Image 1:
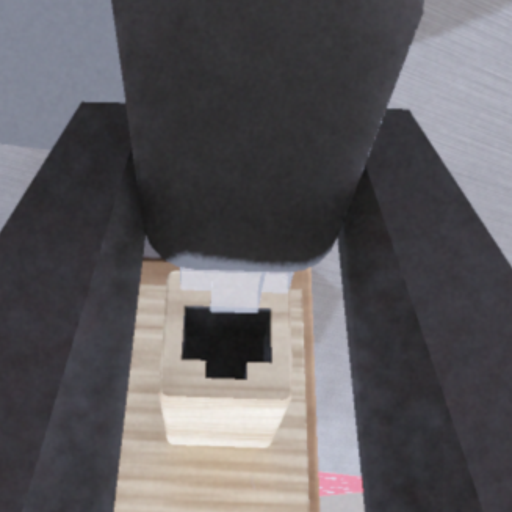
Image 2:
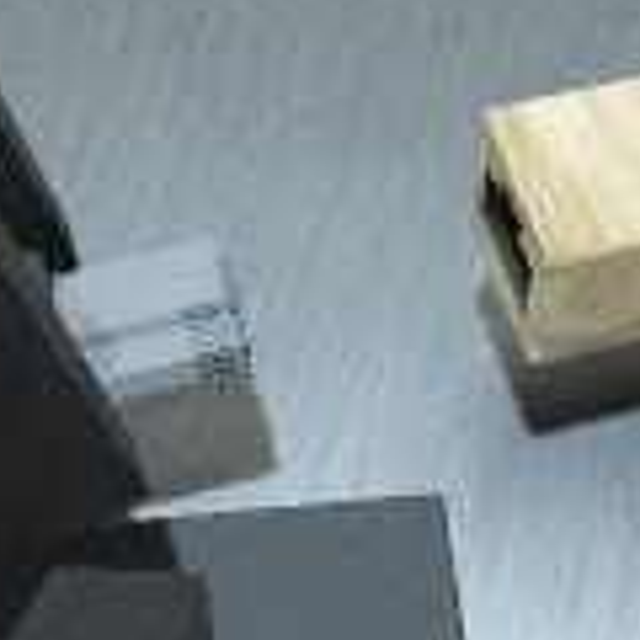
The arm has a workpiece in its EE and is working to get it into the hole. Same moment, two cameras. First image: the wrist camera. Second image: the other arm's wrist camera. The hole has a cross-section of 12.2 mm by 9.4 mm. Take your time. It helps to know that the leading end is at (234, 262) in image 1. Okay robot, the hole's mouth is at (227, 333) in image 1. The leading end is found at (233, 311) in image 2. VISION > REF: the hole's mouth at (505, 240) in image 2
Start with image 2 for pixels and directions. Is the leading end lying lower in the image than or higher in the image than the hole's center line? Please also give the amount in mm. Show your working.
Leading end at (233, 311), hole at (505, 240)
Gap along the axis ≈ 24.9 mm
Pushed straight in, it lands at (505, 245)
Its miss has a component of 5.0 px toward the bottom of the picture
Scale that way ≈ 11.27 px/mm
Offset = 5.0 / 11.27 = 0.4 mm
So: 0.4 mm lower
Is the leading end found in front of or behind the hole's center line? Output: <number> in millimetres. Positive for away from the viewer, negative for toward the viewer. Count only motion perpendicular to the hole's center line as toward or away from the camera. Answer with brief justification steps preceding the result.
Image 2: leading end at (233, 311), hole at (505, 240)
Image 1: leading end at (234, 262), hole at (227, 333)
Let g be the gap along the axis, d the offset away from image 2's camera, and s the offset downward in image 2
s ≈ 0.4 mm
In image 2 it looks 24.2 mm out along the axis: 0.97 g + 0.26 d = 24.2
In image 1 it looks 7.4 mm out along the axis: 0.27 g + 0.85 d + 0.46 s = 7.4
Solving: g = 24.8 mm, d = 0.6 mm
So: 0.6
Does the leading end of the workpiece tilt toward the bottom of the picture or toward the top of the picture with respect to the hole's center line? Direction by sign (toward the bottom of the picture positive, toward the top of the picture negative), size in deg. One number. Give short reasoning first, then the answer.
Leading end at (233, 311)
10 mm back along its center line: (121, 338)
If it were straight, that would be at (121, 338)
The difference has a component of 0.0 px toward the top of the picture
At about 11.66 px/mm, that's 0.0 / 11.66 = 0.0 mm
Its tail end leans asin(0.0 / 10) = 0° that way
So: 0
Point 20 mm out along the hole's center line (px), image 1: (232, 284)
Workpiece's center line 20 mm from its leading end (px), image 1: (243, 182)
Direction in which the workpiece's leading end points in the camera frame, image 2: [0.95, -0.24, 0.19]
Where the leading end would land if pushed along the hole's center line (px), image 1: (227, 327)
